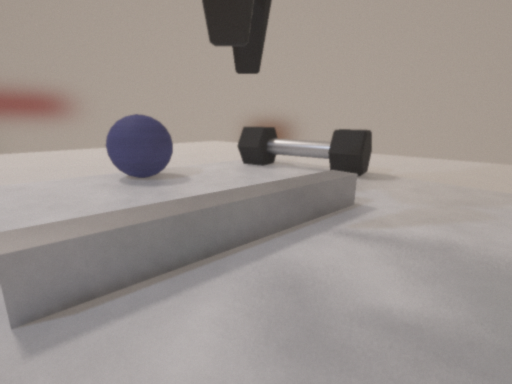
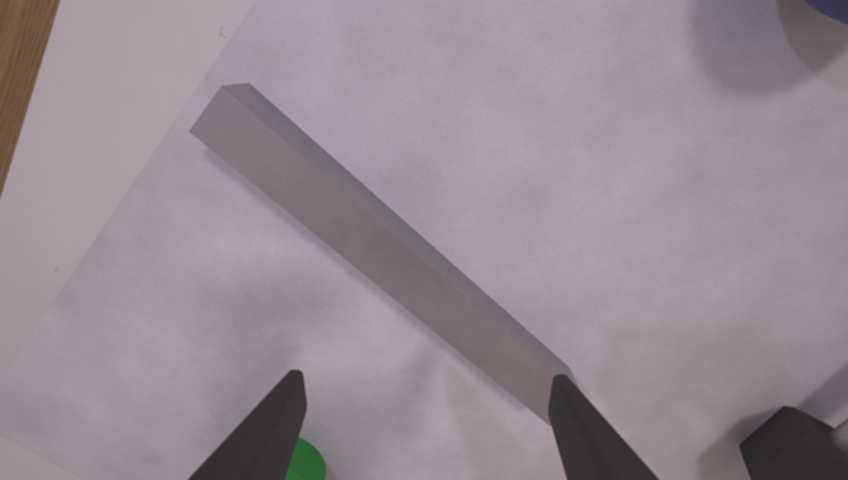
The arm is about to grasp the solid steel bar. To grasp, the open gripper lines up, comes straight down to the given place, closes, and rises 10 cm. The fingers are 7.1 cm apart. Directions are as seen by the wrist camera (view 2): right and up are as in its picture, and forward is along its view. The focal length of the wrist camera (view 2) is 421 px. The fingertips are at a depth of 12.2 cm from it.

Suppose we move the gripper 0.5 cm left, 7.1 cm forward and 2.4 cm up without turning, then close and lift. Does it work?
No

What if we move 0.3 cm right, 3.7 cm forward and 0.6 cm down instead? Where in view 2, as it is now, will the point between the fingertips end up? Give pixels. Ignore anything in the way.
(434, 372)

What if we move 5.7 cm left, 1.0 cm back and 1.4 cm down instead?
(215, 456)
